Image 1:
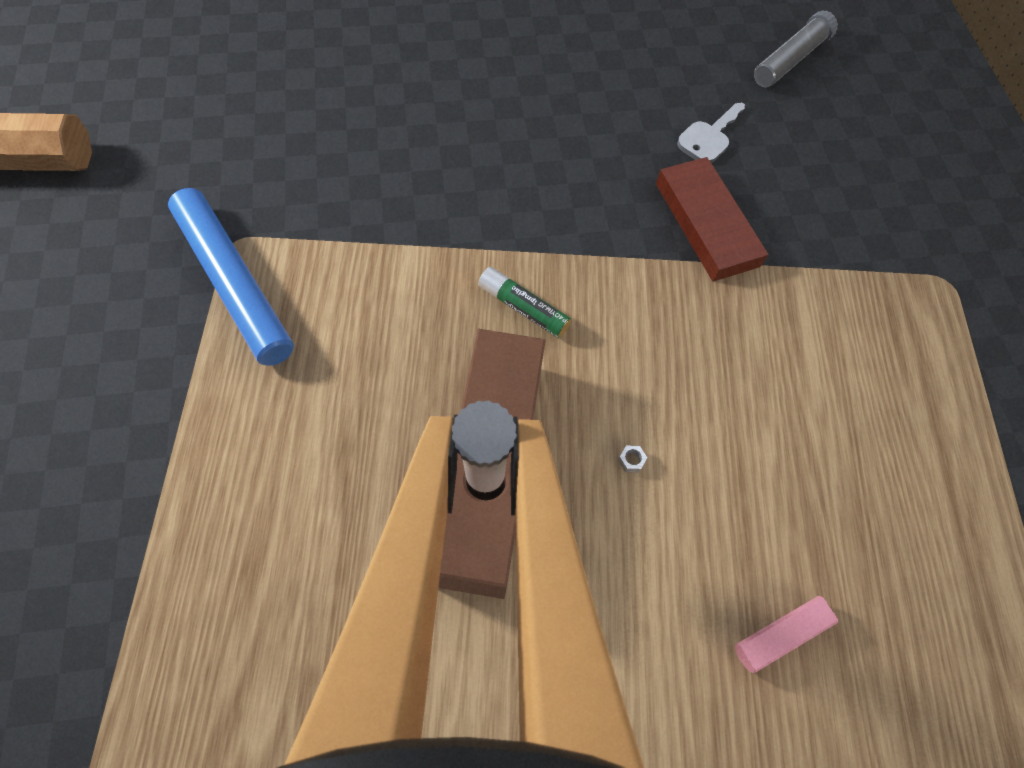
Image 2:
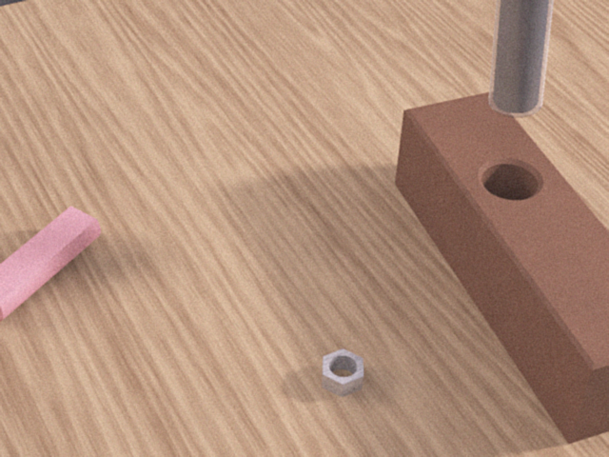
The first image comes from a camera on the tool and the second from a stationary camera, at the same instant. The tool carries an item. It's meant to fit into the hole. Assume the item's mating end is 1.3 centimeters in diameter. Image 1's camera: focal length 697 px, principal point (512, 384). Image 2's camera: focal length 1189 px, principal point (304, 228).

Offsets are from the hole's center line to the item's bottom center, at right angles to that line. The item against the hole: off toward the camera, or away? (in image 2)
away
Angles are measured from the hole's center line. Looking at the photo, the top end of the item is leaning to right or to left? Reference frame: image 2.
left
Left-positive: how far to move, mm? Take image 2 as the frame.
-3 mm
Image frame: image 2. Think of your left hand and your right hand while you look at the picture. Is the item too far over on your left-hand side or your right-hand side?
It's too far over on the left-hand side.
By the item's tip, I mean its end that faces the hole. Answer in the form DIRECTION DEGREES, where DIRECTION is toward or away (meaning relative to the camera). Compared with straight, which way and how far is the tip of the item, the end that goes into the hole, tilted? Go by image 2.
toward 6
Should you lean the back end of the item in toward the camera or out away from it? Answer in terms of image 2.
toward
